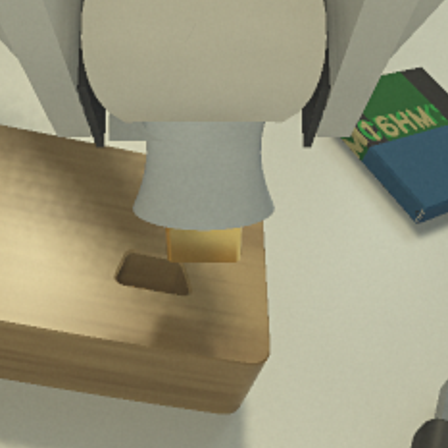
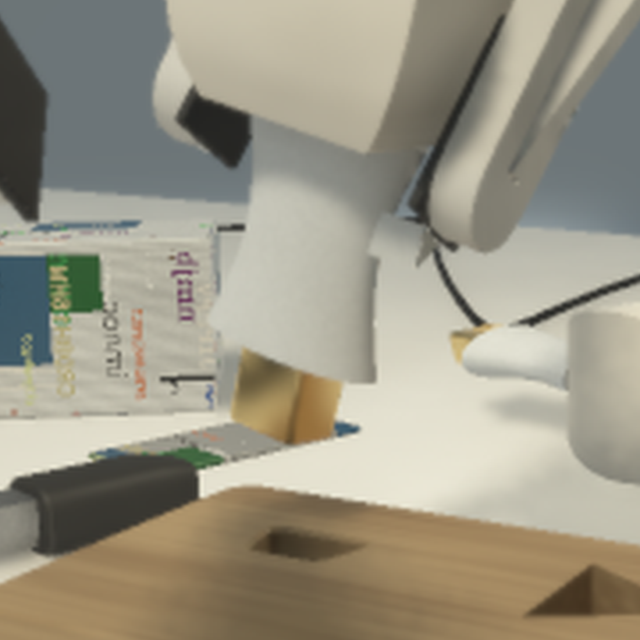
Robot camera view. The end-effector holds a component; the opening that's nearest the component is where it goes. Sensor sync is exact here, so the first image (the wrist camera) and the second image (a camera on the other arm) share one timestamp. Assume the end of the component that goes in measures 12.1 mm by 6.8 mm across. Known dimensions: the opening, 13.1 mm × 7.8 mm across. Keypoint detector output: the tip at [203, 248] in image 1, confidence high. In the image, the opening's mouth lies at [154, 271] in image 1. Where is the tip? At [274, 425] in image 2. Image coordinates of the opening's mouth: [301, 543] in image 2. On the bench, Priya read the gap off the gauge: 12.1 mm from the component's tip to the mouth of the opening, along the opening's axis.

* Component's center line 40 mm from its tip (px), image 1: [203, 50]
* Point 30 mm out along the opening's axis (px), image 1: [199, 149]
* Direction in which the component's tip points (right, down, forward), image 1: [0.00, 0.69, 0.72]
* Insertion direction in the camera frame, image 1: [-0.27, 0.66, 0.70]
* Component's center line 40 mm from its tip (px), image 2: [344, 80]
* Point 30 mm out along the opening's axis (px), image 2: [292, 276]
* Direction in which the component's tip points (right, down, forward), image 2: [-0.22, 0.92, 0.31]
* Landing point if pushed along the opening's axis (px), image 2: [278, 527]
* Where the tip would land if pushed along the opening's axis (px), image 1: [185, 292]
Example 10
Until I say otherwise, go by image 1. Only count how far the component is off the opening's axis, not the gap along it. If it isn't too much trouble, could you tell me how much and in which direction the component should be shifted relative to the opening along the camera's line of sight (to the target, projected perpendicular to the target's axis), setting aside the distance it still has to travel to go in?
2.0 mm away from the camera
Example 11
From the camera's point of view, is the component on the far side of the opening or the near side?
The near side
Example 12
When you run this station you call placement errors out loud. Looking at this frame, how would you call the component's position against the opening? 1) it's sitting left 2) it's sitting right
2
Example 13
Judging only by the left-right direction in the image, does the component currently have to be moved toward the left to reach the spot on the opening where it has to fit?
Yes
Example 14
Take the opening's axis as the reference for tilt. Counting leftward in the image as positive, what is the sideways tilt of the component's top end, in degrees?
15°
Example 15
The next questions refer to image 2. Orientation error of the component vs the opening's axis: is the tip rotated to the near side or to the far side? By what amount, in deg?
Far side, 9°
